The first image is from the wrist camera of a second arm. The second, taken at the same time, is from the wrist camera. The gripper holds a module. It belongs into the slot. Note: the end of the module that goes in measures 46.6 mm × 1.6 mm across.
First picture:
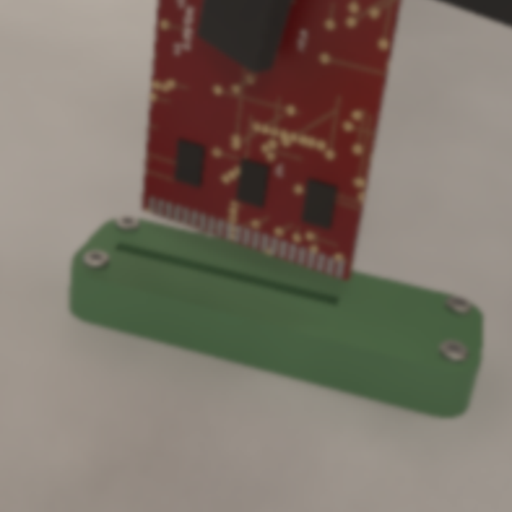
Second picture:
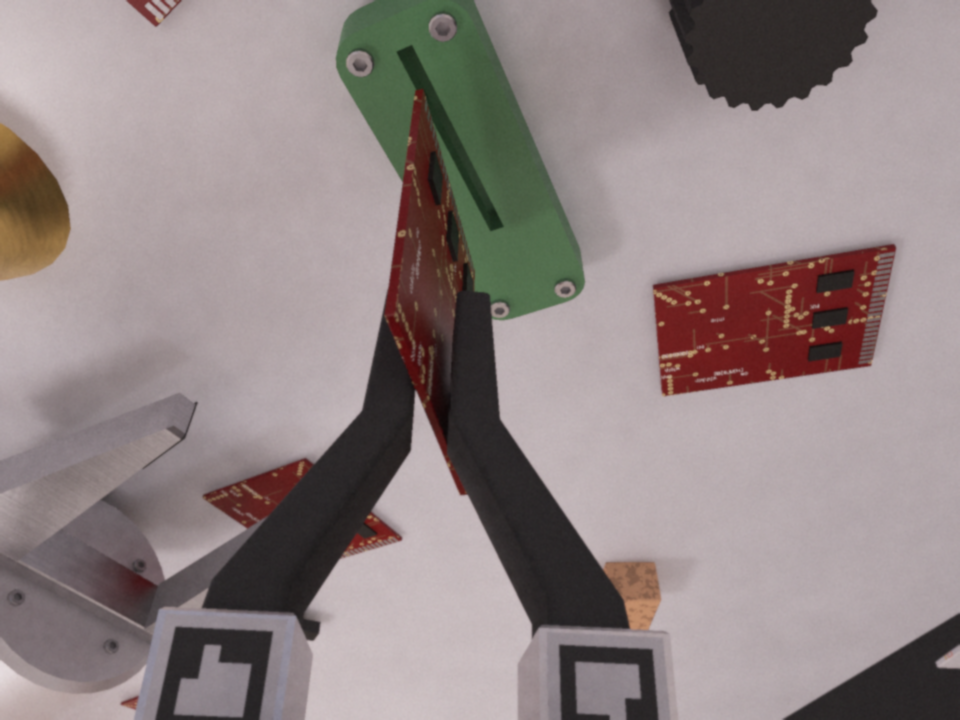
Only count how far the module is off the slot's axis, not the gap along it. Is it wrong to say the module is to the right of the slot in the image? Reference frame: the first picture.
No
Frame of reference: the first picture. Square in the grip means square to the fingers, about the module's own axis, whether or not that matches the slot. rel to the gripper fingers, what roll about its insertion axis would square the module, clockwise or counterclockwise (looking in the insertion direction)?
clockwise
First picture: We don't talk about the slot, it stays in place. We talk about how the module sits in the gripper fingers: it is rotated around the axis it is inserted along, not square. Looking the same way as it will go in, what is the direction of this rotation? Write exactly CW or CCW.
CCW
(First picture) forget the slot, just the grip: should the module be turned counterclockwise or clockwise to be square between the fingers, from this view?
clockwise
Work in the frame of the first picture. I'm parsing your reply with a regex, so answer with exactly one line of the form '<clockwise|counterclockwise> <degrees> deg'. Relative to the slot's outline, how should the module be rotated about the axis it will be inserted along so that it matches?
counterclockwise 11 deg
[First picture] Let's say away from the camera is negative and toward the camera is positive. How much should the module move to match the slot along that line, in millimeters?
-3.5 mm
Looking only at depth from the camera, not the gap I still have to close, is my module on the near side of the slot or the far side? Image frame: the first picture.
It's on the near side.
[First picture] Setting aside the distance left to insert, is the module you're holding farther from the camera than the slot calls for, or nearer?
Nearer
